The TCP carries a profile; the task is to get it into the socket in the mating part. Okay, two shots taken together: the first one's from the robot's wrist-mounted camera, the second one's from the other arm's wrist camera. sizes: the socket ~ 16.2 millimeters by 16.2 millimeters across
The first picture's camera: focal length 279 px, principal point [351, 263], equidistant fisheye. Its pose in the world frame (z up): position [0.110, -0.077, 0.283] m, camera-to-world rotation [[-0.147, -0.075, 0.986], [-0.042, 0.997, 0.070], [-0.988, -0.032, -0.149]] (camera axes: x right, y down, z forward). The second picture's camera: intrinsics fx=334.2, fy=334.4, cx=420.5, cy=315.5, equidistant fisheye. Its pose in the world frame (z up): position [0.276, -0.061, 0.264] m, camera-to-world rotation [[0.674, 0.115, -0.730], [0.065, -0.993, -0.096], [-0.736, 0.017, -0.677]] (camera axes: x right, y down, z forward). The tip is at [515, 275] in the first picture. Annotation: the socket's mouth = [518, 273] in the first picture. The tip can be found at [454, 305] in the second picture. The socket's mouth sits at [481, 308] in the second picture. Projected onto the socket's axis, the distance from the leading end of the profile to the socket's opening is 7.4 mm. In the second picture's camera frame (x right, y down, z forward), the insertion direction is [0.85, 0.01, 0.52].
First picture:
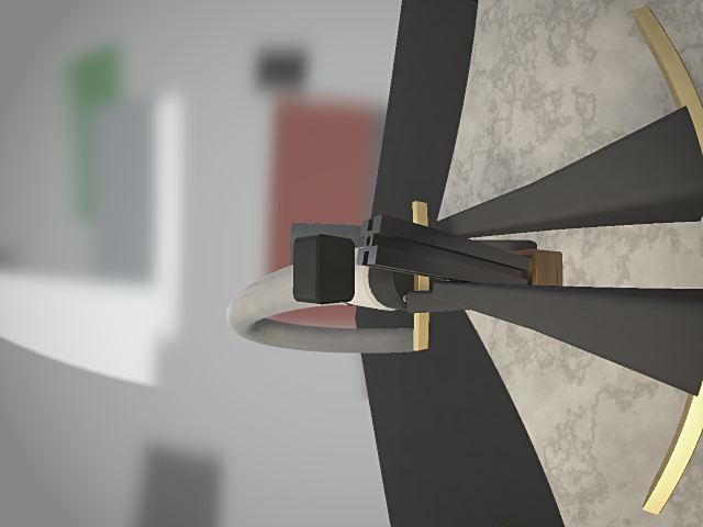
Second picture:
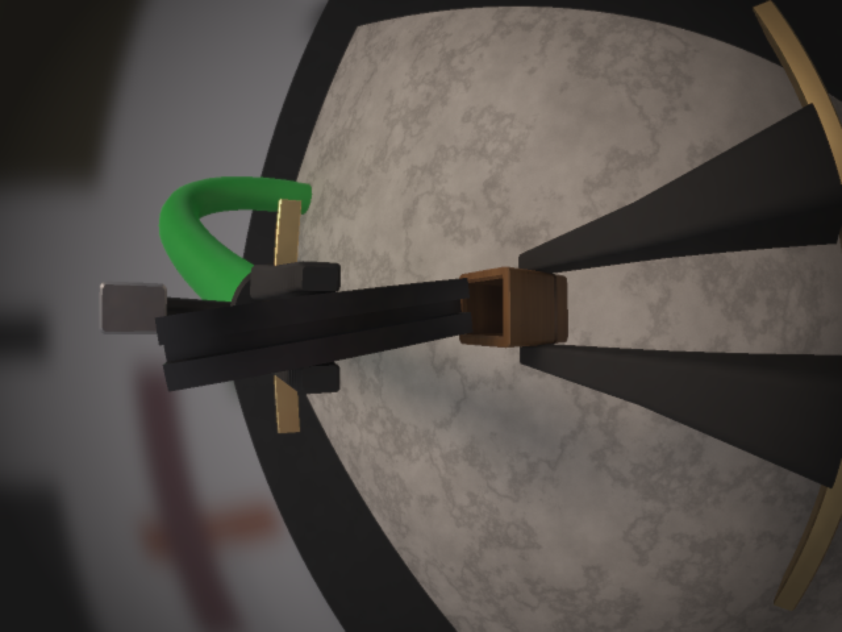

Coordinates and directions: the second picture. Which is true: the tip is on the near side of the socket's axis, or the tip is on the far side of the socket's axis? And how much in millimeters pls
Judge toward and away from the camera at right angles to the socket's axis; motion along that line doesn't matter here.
3.8 mm to the far side
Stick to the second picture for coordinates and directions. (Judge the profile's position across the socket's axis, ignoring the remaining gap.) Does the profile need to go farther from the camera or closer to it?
Closer to the camera, by 3.8 mm.
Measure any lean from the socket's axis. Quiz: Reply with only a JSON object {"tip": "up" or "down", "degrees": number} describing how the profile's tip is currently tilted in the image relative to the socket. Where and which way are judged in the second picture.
{"tip": "up", "degrees": 8}
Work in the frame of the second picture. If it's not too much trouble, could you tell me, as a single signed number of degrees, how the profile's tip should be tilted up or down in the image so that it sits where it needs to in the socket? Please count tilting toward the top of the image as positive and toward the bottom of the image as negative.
-8°
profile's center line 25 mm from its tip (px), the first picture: [481, 266]
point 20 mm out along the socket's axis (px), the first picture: [492, 273]
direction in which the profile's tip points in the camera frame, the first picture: [0.93, 0.16, 0.34]
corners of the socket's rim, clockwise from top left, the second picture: [464, 283], [500, 277], [501, 336], [464, 334]
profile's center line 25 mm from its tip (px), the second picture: [374, 317]
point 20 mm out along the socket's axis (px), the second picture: [424, 306]
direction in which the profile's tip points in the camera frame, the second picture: [0.85, -0.14, 0.51]
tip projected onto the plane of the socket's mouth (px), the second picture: [473, 305]
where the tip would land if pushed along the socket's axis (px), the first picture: [524, 274]
